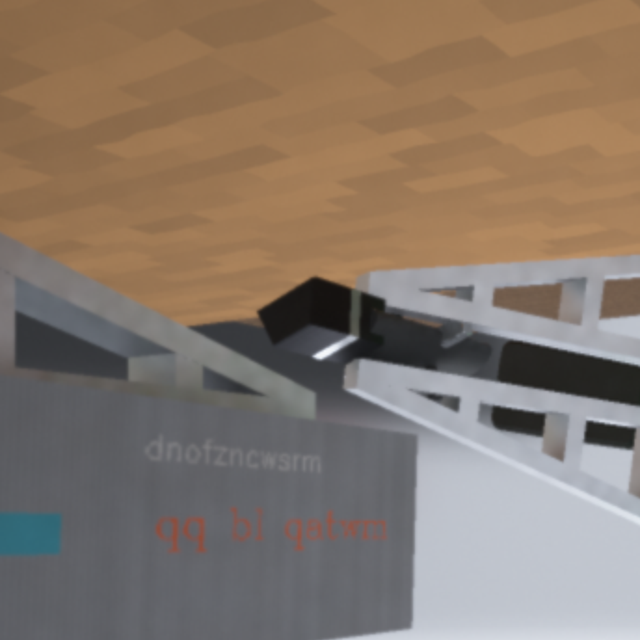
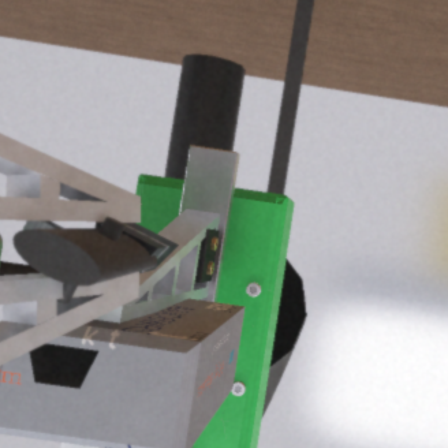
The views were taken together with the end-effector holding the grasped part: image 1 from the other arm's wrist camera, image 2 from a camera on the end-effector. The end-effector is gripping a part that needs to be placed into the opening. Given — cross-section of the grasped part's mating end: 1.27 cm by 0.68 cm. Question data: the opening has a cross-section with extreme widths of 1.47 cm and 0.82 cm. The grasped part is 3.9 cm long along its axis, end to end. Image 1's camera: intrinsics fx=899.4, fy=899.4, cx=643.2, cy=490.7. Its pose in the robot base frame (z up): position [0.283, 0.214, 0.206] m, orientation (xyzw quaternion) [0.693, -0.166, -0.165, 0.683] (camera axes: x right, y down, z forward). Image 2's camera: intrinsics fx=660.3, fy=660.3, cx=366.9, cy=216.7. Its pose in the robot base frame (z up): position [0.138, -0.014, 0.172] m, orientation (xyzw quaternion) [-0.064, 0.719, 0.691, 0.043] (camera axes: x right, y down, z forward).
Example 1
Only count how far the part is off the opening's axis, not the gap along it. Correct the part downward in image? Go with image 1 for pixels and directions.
Yes
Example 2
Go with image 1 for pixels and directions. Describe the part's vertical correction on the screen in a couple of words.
Move it down
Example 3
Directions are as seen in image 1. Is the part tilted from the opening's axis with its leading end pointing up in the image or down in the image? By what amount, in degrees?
1 deg up
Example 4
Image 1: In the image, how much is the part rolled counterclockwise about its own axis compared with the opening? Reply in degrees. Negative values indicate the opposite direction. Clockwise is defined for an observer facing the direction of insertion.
-18
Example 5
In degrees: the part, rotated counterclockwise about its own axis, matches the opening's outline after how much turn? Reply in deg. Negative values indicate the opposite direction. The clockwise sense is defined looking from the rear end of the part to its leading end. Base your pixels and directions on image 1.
18
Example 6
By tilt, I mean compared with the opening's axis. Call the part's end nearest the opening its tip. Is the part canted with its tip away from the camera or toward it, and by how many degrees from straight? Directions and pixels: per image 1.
Tip away from the camera, 2°
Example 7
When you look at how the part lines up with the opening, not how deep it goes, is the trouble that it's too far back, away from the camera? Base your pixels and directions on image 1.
Yes
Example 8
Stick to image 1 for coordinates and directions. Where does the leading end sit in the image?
(287, 314)
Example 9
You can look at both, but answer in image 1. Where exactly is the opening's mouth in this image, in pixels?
(348, 500)
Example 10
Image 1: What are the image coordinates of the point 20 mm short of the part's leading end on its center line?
(388, 342)
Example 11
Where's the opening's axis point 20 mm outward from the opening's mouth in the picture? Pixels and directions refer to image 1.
(444, 504)
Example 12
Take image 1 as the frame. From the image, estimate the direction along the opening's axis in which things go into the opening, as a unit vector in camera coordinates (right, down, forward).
[-0.45, -0.04, -0.89]
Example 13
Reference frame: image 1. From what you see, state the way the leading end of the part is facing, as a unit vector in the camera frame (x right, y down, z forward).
[-0.48, -0.06, -0.88]
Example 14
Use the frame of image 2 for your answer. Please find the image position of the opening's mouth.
(60, 365)
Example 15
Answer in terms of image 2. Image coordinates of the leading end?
(145, 245)
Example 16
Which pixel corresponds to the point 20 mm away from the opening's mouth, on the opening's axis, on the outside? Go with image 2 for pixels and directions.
(10, 390)
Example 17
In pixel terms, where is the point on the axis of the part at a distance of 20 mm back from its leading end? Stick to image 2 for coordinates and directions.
(106, 251)
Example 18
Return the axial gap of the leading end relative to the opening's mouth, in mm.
0.3
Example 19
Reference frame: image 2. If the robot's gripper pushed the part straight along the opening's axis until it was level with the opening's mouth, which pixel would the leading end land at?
(145, 245)
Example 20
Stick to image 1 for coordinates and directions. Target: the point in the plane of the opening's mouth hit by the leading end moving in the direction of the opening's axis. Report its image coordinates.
(285, 314)
